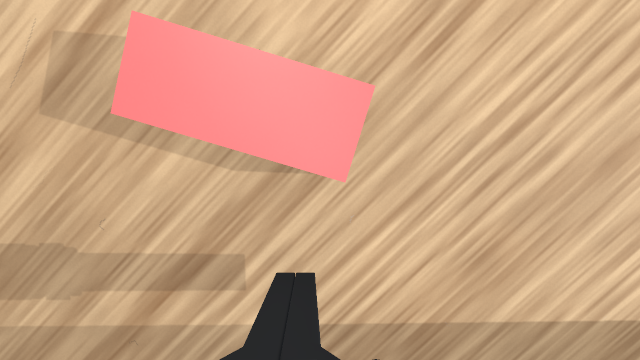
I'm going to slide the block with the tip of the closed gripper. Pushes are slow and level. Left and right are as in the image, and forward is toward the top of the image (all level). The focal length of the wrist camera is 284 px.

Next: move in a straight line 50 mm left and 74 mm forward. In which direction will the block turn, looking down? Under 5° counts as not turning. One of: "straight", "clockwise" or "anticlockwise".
clockwise

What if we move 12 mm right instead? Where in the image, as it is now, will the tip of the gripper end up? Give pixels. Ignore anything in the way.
(328, 293)

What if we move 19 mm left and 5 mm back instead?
(245, 305)
